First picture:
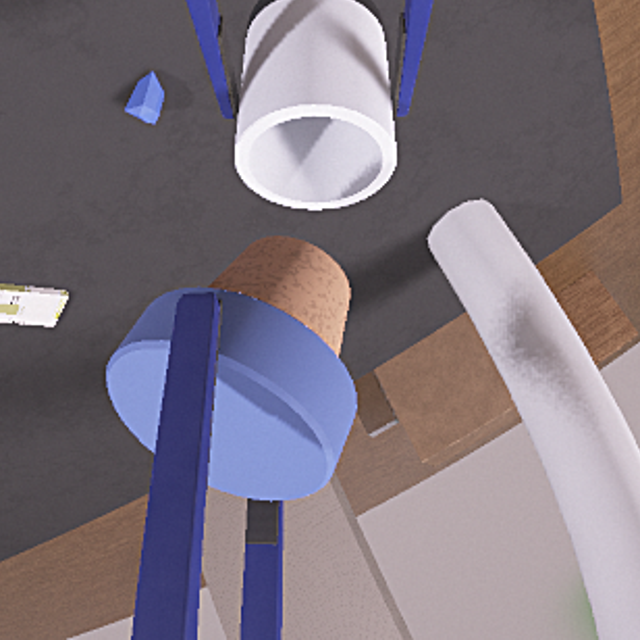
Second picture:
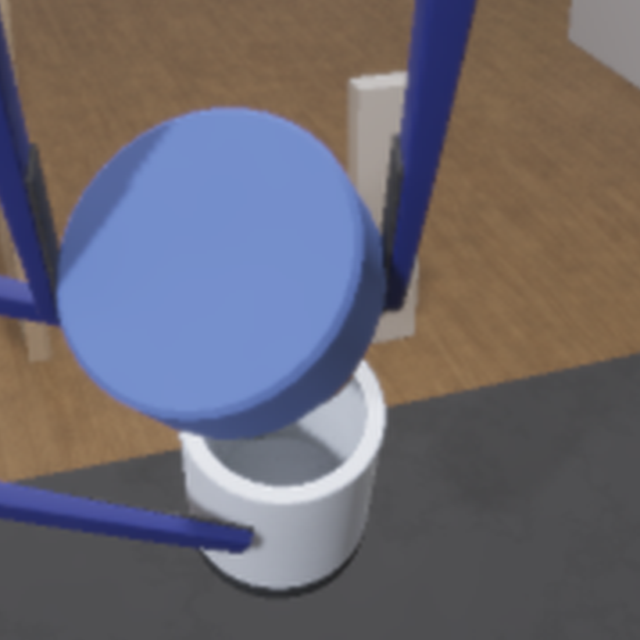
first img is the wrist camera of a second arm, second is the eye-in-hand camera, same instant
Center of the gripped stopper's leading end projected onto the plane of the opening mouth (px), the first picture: [296, 167]
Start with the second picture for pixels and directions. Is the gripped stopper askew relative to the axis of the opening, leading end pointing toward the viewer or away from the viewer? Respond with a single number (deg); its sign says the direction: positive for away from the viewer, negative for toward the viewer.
18
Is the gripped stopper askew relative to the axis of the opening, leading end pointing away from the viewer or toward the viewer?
Away
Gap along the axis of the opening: 33.3 mm
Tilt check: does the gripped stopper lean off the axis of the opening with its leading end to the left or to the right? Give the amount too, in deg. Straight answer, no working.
Right, 18°
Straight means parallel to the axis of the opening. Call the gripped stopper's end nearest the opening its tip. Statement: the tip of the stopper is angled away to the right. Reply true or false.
true
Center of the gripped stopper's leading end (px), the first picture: [293, 282]
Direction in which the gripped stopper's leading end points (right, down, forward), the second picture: [0.38, 0.27, 0.89]
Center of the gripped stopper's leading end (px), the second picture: [292, 339]
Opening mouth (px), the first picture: [315, 162]
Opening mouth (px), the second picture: [281, 410]
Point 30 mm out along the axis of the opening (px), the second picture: [284, 325]
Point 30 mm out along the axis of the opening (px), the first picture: [315, 265]
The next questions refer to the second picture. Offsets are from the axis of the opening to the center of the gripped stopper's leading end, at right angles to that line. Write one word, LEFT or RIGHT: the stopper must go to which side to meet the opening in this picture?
LEFT
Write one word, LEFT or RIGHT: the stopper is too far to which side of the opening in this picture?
RIGHT
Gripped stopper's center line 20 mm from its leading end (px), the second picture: [254, 305]
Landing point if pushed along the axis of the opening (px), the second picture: [288, 432]
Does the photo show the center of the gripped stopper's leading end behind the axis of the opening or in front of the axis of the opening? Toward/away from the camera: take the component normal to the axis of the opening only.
In front
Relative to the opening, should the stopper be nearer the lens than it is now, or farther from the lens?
Farther
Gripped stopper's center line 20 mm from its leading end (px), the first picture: [260, 345]
